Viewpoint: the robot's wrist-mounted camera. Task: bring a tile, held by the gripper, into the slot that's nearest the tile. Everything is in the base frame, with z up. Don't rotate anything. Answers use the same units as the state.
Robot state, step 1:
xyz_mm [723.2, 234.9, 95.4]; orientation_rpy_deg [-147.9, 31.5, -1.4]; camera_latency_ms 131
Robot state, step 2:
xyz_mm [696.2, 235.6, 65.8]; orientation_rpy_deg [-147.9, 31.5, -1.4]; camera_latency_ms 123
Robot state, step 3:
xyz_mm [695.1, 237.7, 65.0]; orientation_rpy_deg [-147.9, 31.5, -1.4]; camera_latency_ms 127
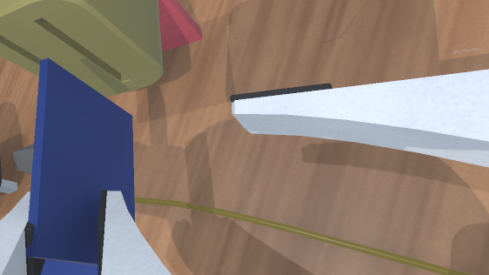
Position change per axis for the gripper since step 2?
[-1.1, 2.1, -0.8]
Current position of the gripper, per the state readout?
[695.1, 237.7, 65.0]
